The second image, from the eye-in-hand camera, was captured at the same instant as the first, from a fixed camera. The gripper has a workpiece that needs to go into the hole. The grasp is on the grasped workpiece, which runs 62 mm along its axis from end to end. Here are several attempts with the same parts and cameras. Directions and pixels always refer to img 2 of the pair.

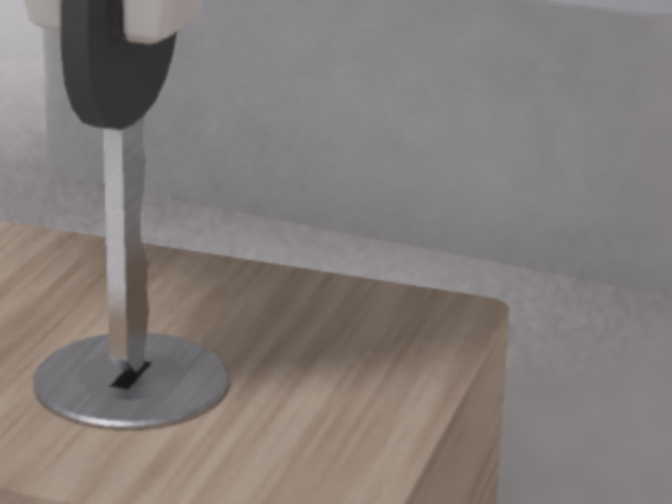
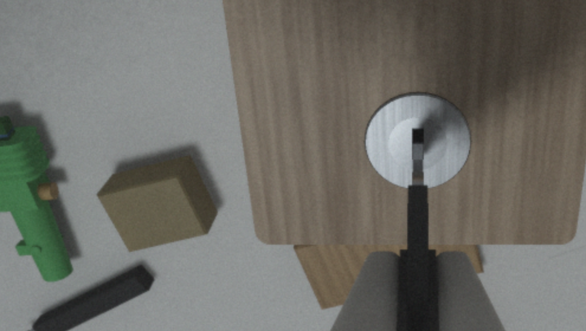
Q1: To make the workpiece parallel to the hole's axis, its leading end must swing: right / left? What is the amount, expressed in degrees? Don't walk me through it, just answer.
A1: 0 degrees
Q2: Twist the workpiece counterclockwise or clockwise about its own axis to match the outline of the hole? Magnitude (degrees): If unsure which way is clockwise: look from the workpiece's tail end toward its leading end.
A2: 0 degrees
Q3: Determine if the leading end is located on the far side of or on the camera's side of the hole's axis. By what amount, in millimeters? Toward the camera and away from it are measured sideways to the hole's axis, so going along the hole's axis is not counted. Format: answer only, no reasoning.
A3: 0.0 mm
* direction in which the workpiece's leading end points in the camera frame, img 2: [0.00, -0.50, 0.87]

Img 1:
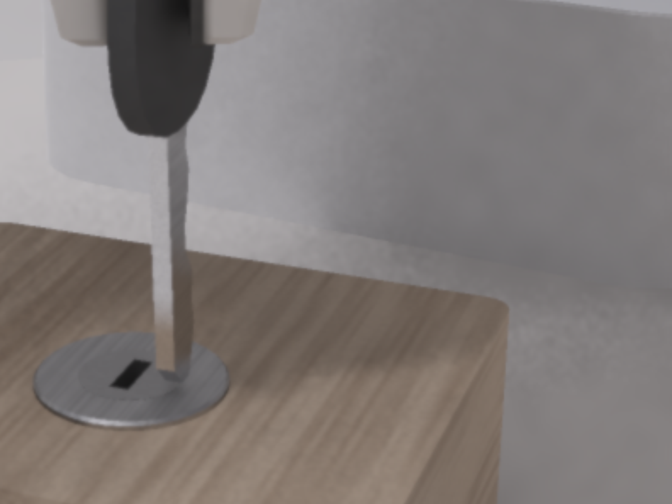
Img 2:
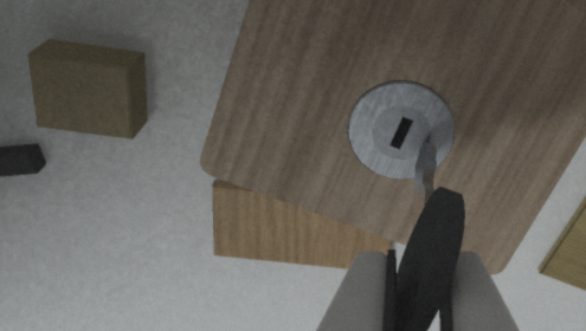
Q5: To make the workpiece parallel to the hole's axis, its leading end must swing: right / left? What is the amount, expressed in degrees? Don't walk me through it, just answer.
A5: 1 degree left
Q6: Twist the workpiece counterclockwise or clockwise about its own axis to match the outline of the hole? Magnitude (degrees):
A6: 2 degrees clockwise
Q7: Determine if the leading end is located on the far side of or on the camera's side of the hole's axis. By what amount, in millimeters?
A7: 3.1 mm to the far side
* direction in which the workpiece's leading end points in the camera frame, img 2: [0.02, -0.49, 0.87]

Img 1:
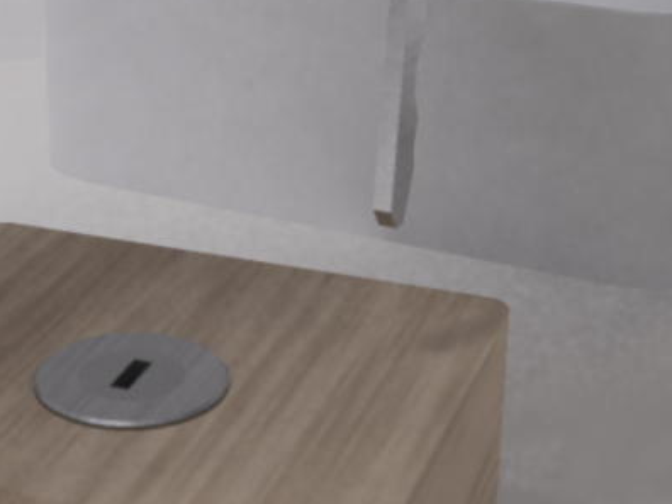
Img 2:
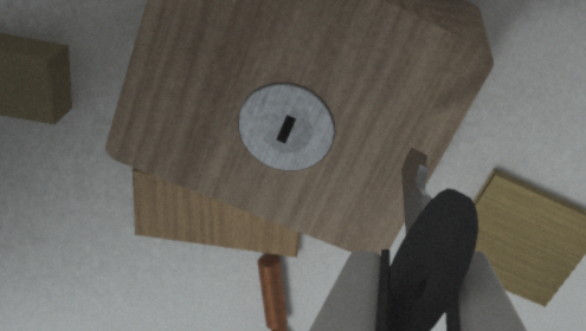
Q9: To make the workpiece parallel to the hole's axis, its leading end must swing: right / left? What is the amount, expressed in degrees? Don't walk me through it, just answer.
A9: 2 degrees right
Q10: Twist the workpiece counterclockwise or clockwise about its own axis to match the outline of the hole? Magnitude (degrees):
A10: 5 degrees counterclockwise
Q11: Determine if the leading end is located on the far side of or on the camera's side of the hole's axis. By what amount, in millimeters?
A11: 10.3 mm to the camera's side
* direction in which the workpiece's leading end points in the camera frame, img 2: [-0.05, -0.46, 0.88]

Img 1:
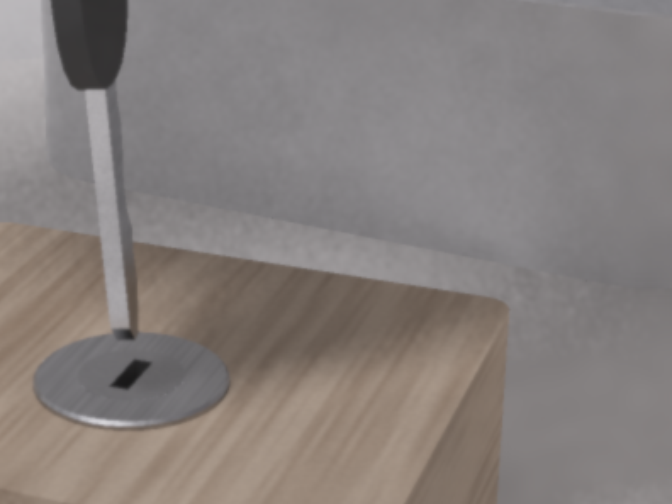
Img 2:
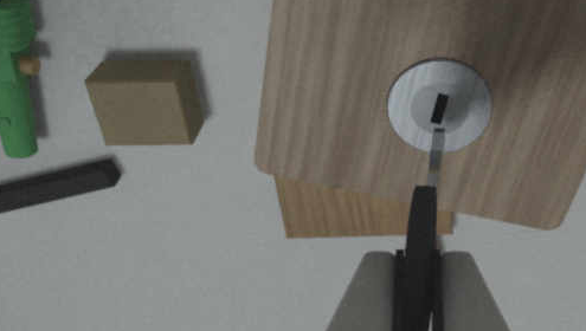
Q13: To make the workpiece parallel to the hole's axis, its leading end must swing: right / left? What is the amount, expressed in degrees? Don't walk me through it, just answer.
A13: 4 degrees left
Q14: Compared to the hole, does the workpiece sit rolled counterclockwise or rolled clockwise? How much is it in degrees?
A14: 13 degrees counterclockwise
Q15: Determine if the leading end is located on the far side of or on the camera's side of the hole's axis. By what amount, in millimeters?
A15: 2.5 mm to the far side
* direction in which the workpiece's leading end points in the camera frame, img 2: [0.10, -0.57, 0.82]

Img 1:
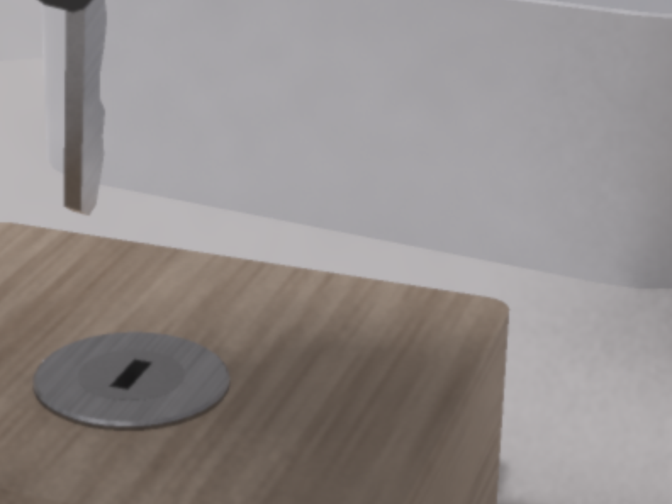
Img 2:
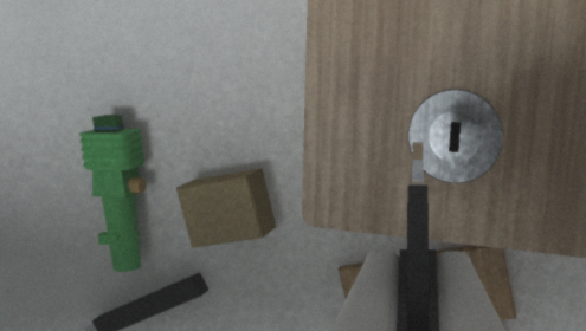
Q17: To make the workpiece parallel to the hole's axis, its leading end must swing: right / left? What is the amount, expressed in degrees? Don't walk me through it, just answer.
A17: 9 degrees right
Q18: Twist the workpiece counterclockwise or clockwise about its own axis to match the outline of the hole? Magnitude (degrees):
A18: 2 degrees clockwise
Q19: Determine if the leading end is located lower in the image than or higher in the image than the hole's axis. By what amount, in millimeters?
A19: 1.2 mm higher
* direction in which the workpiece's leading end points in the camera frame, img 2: [0.00, -0.50, 0.87]
